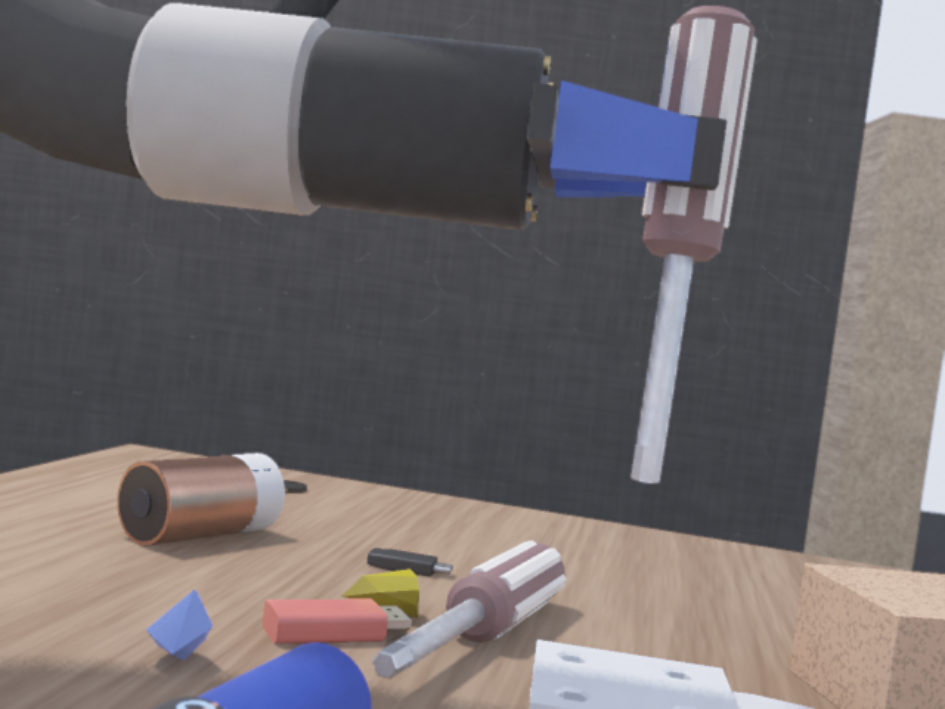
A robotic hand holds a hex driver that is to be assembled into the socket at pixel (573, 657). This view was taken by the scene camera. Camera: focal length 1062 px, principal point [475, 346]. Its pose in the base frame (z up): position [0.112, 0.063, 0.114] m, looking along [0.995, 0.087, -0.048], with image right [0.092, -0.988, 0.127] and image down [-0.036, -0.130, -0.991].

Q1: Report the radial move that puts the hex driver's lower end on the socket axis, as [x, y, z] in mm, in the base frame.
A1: [7.2, 13.1, 0.0]

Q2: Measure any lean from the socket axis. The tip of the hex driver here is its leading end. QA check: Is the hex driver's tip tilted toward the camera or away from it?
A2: The tip is tilted 3.7° toward the camera.

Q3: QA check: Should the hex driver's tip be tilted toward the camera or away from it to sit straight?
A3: The tip should be tilted 3.7° away from the camera.

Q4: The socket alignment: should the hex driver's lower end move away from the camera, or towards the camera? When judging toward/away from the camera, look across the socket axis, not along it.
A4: away

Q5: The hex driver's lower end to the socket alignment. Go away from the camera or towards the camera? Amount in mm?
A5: away, 6.4 mm

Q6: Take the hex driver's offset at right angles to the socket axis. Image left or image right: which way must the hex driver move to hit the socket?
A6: Image left

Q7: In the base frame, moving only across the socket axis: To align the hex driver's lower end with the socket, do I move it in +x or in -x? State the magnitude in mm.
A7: +x, 7.2 mm

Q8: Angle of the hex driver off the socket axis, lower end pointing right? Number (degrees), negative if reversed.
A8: -1.1

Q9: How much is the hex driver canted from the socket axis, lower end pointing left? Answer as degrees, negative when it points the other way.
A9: 1.1

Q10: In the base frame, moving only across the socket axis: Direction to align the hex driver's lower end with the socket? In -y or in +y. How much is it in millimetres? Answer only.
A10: +y, 13.1 mm

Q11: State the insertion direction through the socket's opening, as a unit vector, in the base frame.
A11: [0.00, 0.00, -1.00]

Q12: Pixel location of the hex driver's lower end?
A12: [644, 481]

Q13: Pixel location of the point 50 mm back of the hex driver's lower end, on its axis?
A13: [671, 306]

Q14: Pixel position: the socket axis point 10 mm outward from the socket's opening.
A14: [577, 623]

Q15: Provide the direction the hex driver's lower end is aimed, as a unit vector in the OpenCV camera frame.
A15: [-0.15, 0.99, -0.01]

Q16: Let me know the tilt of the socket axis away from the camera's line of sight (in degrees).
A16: 71.8°

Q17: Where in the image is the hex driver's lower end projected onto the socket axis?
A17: [598, 470]

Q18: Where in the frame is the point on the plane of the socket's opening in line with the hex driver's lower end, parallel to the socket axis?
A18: [618, 672]

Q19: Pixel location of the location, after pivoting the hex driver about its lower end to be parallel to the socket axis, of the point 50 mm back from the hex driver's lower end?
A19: [668, 305]
